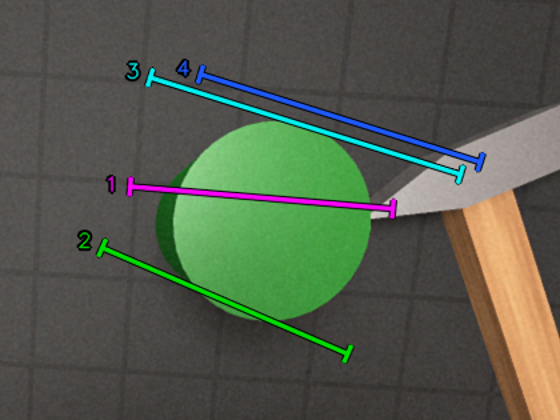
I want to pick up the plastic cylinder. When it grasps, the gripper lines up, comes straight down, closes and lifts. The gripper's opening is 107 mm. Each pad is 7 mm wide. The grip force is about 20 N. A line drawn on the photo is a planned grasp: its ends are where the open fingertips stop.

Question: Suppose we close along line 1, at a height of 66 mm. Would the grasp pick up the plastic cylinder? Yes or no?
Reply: Yes
